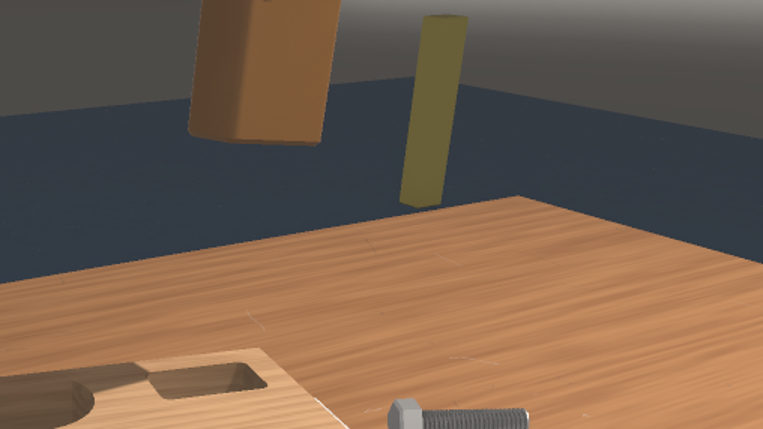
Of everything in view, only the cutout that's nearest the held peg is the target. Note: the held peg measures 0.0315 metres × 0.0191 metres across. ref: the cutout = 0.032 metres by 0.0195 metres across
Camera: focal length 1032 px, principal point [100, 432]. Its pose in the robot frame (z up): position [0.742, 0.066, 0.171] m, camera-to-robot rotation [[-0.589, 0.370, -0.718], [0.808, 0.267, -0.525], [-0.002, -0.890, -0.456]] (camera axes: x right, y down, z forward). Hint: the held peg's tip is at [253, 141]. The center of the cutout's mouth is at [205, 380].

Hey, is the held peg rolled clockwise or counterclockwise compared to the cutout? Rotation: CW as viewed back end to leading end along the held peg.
Counterclockwise
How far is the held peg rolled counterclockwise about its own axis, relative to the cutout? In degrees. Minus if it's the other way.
18
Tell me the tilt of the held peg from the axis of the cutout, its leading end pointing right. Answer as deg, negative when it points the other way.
-4
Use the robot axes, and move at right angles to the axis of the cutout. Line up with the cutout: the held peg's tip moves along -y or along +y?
-y
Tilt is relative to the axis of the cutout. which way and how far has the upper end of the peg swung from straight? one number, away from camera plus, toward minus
+8°
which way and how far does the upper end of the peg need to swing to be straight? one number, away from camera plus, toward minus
-8°
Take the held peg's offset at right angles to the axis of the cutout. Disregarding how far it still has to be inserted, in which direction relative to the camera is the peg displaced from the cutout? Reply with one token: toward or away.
away
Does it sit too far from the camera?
Yes.
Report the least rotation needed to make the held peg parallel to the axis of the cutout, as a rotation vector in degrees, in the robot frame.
[0, 8, 0]
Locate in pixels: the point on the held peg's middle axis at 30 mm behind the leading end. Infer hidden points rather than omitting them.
[269, 16]
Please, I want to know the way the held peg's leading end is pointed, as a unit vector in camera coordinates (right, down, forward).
[-0.08, 0.94, 0.34]
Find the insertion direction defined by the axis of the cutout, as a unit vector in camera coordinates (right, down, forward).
[0.00, 0.89, 0.46]
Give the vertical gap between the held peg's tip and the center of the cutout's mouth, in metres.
0.067 m
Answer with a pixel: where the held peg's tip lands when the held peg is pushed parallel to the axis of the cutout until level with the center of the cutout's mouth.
[238, 378]
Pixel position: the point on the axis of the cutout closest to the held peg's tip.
[217, 142]
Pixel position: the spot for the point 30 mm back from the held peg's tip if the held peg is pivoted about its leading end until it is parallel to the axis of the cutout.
[261, 16]
